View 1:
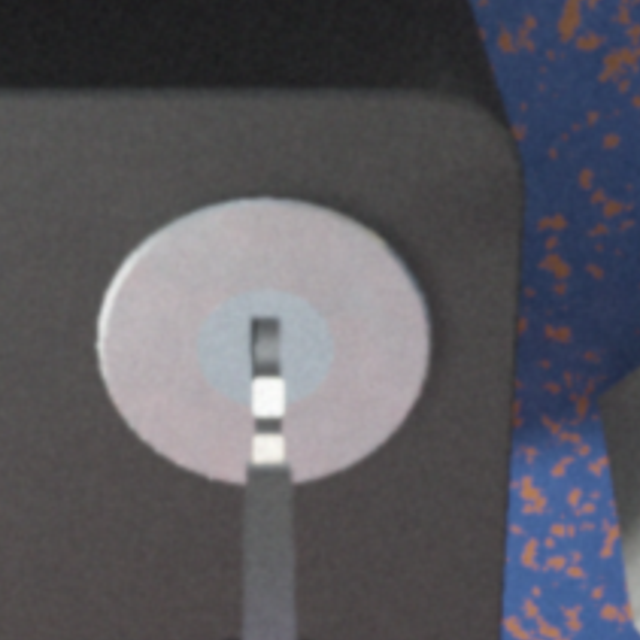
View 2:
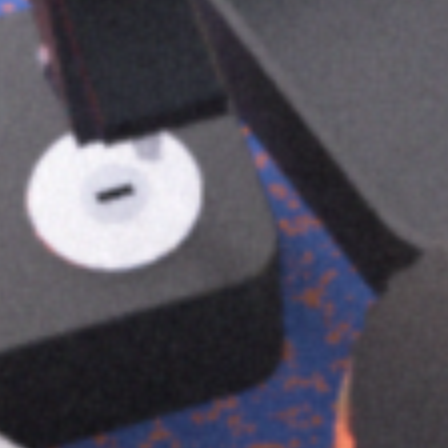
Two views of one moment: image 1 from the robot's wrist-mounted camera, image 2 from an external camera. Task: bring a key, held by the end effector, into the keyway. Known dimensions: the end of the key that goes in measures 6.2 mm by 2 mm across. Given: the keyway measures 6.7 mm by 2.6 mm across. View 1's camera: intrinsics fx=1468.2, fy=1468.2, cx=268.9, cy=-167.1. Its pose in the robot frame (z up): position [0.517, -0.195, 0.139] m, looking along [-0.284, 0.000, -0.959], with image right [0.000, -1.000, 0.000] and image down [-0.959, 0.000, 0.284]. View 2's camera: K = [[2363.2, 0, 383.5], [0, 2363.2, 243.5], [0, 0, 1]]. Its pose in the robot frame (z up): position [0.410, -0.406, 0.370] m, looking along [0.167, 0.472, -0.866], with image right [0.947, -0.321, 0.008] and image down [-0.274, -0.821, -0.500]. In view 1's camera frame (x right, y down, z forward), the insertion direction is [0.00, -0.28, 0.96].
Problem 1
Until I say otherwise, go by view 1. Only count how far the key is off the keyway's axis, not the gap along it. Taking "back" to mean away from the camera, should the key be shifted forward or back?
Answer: back

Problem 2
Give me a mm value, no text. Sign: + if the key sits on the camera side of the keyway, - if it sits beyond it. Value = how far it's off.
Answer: 8

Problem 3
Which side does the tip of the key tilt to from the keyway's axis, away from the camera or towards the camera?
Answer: Towards

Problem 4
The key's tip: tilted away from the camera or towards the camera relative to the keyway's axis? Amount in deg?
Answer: 9 degrees towards

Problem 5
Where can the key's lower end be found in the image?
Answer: (268, 326)

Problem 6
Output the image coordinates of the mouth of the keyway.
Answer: (265, 349)

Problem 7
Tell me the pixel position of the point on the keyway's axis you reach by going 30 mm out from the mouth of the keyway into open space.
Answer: (264, 618)

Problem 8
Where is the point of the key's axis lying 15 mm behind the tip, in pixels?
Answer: (268, 477)

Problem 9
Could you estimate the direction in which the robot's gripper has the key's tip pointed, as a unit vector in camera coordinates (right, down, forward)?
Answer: [0.00, -0.43, 0.90]

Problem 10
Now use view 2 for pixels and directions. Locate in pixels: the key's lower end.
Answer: (157, 157)

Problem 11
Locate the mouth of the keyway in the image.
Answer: (115, 193)

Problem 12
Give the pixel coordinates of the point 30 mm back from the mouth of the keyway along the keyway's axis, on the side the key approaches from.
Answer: (98, 95)

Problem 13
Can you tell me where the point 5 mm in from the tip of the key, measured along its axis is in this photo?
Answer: (150, 142)

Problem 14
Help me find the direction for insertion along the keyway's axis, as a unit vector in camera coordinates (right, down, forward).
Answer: [-0.01, 0.50, 0.87]

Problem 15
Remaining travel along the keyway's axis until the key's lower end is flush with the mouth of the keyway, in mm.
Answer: 8 mm

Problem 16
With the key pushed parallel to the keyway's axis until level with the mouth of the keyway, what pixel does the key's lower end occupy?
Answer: (160, 182)

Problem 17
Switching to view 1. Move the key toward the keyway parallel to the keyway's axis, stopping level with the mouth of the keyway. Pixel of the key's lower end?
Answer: (268, 271)

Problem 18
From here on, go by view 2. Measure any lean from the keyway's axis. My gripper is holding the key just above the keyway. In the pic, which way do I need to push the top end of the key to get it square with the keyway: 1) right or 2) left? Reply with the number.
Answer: 1

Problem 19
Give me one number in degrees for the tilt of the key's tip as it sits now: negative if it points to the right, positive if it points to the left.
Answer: -9°
